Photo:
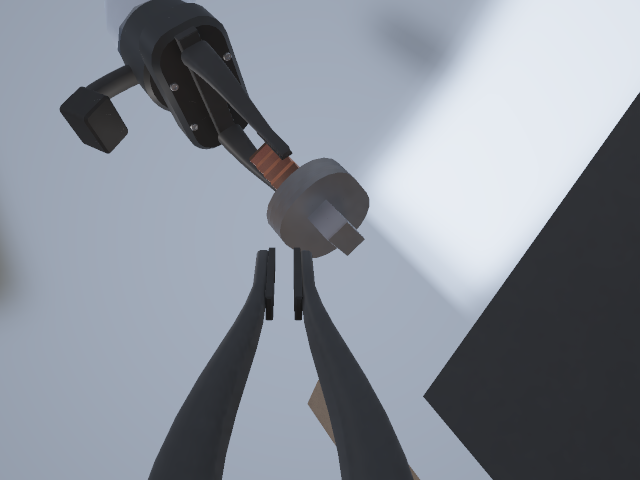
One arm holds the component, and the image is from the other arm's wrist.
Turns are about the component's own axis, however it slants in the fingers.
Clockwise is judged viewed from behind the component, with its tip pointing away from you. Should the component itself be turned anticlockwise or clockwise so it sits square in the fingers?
Anticlockwise
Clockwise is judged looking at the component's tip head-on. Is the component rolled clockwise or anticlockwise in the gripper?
Anticlockwise
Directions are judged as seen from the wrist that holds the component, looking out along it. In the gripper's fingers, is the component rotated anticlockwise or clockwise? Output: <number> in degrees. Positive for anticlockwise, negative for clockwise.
-19
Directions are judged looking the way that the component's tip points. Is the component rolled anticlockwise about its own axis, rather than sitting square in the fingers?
No
